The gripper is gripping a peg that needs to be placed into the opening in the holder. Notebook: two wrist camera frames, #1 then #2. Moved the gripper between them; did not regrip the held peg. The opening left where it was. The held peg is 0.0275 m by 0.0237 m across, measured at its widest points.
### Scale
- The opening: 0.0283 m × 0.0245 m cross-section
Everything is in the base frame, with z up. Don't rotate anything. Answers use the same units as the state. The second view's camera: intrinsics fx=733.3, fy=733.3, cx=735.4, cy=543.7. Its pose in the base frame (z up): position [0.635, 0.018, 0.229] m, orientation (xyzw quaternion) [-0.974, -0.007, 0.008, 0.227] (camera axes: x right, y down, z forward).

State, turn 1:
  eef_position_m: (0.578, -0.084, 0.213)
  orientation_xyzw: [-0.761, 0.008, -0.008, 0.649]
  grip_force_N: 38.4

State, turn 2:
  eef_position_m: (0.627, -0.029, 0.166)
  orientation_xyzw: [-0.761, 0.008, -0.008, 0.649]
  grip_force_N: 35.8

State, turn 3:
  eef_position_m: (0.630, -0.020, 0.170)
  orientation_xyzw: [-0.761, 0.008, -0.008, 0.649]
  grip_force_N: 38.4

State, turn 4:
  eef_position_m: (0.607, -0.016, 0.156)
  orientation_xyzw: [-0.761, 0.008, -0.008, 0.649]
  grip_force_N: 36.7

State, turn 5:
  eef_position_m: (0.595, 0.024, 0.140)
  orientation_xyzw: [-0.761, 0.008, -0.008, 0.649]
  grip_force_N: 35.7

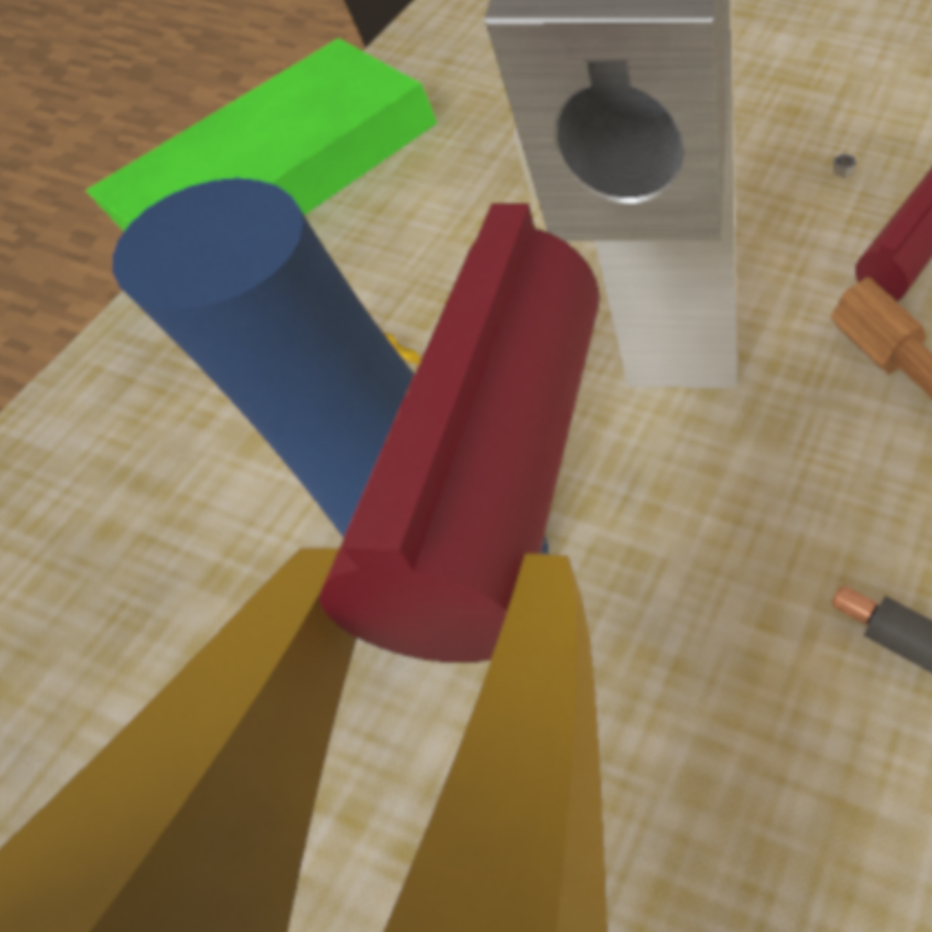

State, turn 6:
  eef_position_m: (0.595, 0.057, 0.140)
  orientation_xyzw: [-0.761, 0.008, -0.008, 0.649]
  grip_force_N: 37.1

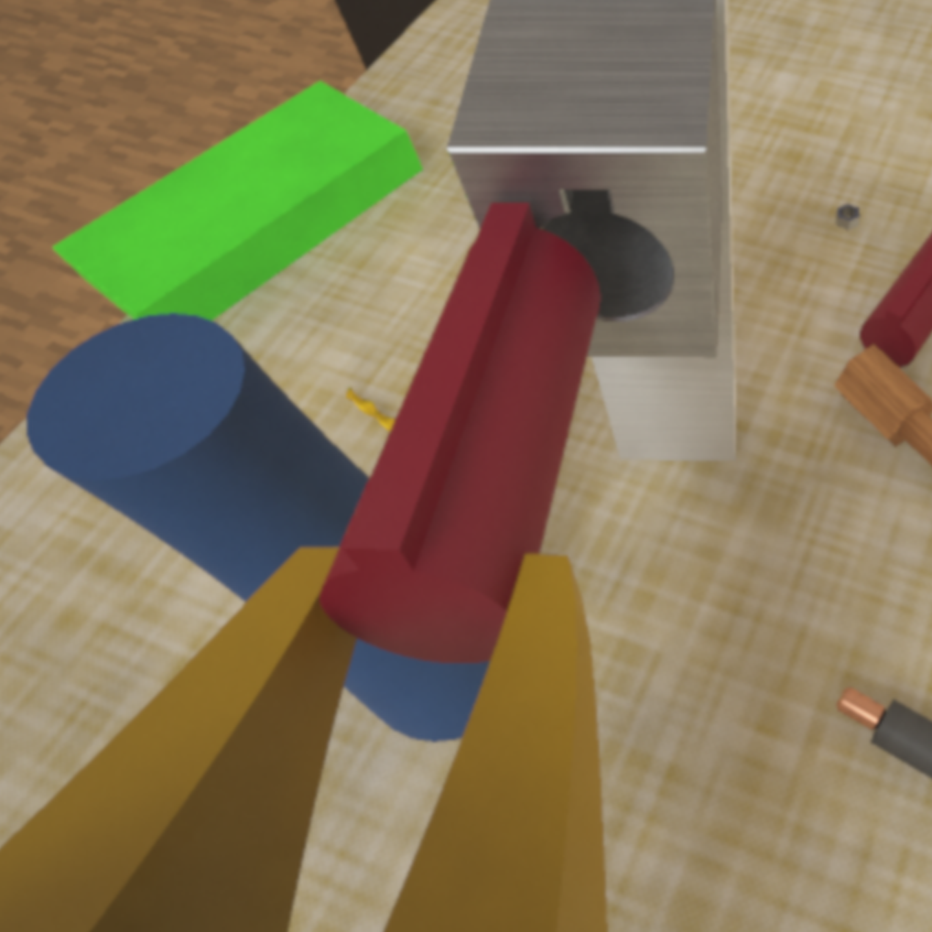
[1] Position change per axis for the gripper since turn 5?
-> (0.000, 0.033, 0.000)
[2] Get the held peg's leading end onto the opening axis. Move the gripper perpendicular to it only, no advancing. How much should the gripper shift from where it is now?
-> (0.012, 0.000, 0.000)
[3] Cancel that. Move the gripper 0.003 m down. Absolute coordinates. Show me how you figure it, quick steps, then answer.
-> Now at (0.595, 0.057, 0.140)
Move by (0.000, 0.000, -0.003)
x: 0.595 + 0.000 = 0.595
y: 0.057 + 0.000 = 0.057
z: 0.140 - 0.003 = 0.137
Answer: (0.595, 0.057, 0.137)
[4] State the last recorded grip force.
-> 37.1 N
